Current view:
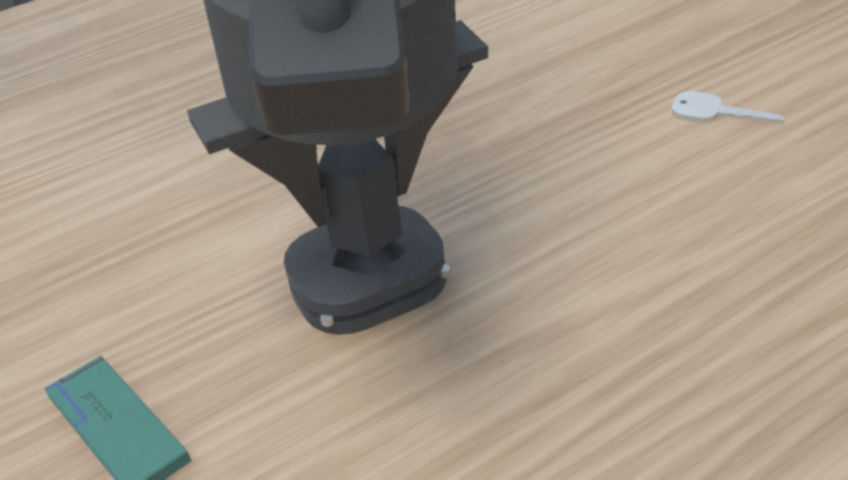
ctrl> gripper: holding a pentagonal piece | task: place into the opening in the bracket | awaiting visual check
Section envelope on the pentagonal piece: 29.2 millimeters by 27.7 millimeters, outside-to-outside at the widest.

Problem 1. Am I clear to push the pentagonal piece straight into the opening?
Yes. It's lined up and straight, so slide it straight in.
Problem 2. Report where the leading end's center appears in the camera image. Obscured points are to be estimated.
(365, 232)
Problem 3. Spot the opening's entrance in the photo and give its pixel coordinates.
(368, 250)
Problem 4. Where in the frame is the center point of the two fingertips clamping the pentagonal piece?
(358, 205)
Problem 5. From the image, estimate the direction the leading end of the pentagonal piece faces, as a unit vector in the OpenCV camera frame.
[0.08, 0.76, 0.65]
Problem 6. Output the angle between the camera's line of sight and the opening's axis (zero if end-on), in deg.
51°
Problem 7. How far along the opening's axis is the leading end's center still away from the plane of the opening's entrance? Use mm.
9.7 mm
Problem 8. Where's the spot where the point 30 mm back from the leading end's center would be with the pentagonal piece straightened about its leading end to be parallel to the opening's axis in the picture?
(355, 173)
